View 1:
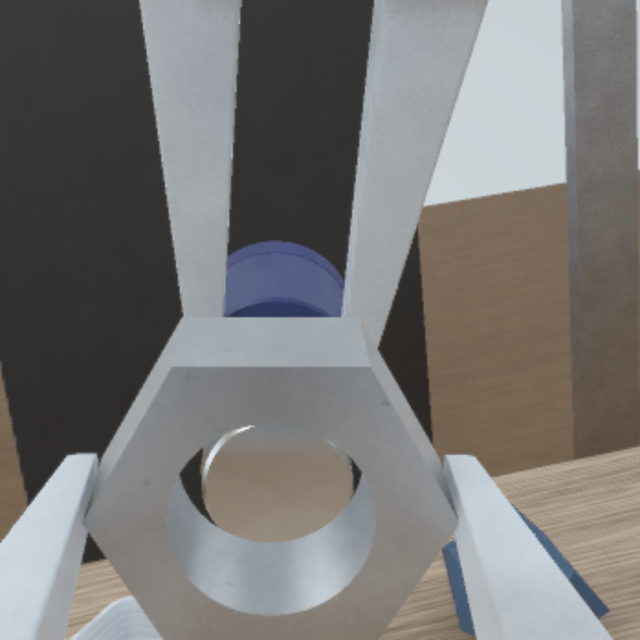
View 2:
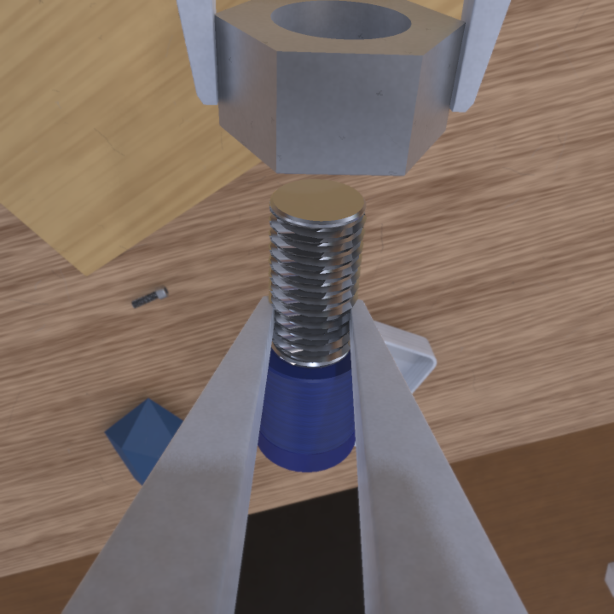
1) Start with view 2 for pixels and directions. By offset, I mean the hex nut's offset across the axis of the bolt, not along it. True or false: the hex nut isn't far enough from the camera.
True

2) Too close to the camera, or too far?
Too close.

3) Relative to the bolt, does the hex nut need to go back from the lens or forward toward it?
Back from the lens, 15.5 mm.

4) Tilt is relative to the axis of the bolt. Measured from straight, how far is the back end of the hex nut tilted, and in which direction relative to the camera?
2.7°, toward the camera

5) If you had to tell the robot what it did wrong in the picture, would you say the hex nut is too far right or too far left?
I'd say it's too far right.
